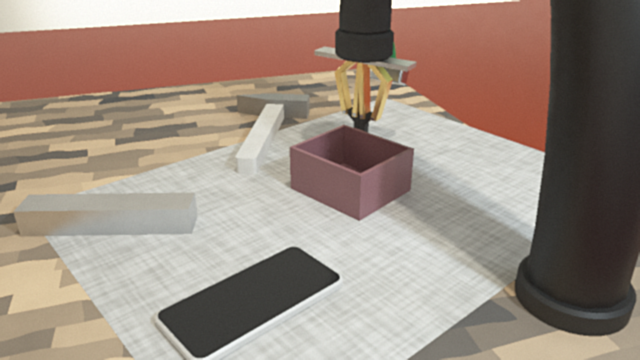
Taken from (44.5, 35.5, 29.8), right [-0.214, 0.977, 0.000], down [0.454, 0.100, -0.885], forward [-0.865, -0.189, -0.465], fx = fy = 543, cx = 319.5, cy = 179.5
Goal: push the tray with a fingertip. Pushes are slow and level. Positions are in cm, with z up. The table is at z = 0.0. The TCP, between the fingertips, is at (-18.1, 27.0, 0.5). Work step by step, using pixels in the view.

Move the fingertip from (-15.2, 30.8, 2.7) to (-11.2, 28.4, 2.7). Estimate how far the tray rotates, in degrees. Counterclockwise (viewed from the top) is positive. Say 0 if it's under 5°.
Center of mass: (350, 173)
Path: (388, 150) to (363, 163)
Looking along the push, its line passes 0.1 cm left of the center of mass.
That leaves almost no lever to turn it.
Answer: 0
